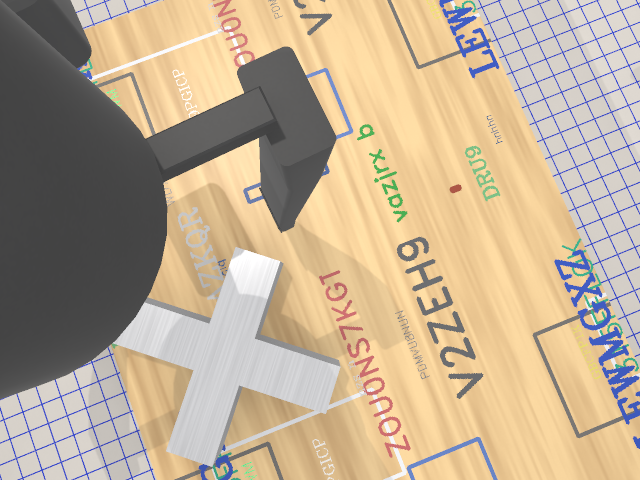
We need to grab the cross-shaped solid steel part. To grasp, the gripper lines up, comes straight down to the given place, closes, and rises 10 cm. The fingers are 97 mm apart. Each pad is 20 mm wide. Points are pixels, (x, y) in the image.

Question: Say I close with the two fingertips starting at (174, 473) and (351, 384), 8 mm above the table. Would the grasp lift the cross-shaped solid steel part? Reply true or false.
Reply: false
